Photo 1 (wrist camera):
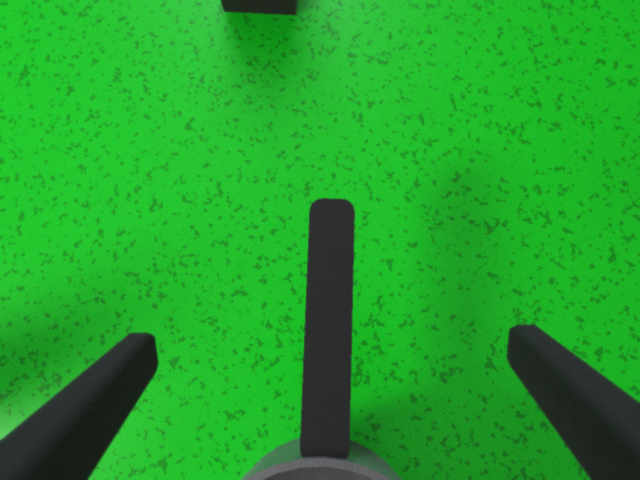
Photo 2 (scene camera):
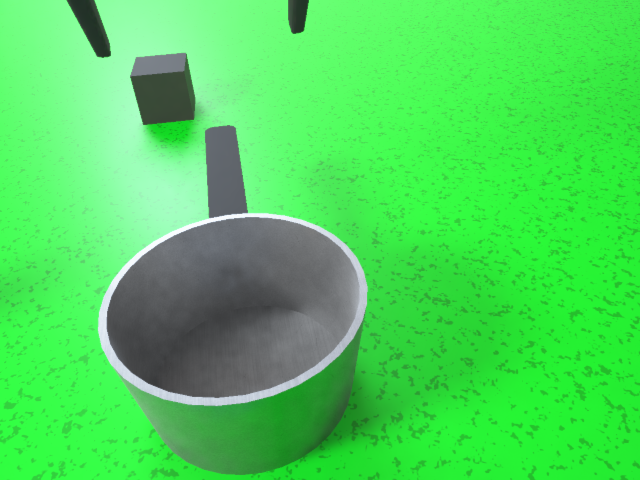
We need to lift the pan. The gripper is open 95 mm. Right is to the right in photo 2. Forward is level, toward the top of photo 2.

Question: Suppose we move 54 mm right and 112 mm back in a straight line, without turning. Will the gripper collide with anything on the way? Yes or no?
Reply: No
